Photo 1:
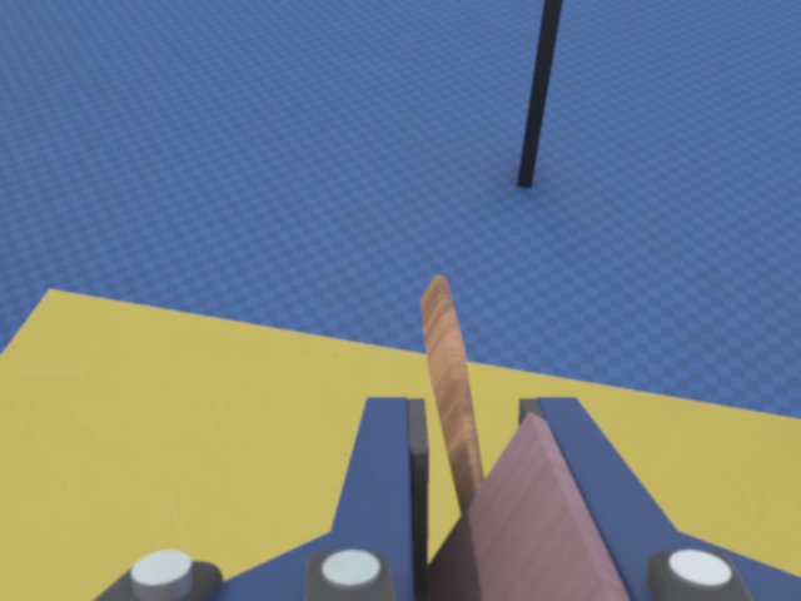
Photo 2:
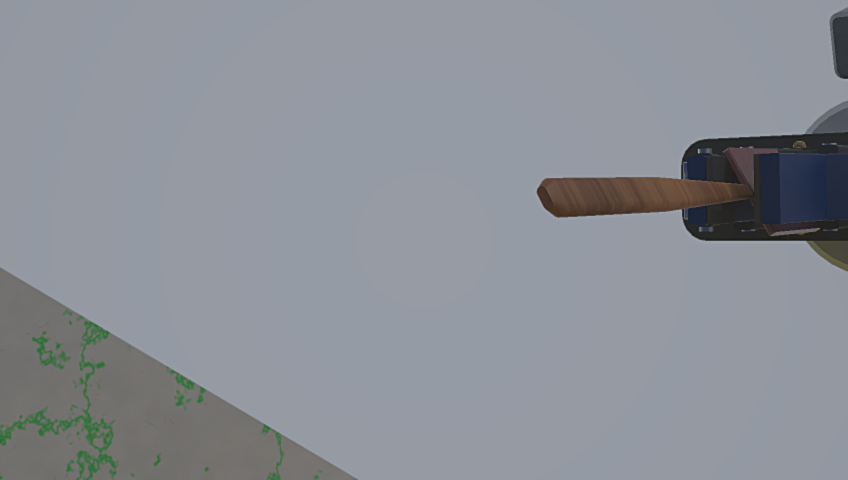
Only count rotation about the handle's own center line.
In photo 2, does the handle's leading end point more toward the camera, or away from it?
toward
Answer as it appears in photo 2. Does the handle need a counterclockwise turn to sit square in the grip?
no
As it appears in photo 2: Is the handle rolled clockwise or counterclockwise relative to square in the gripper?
counterclockwise
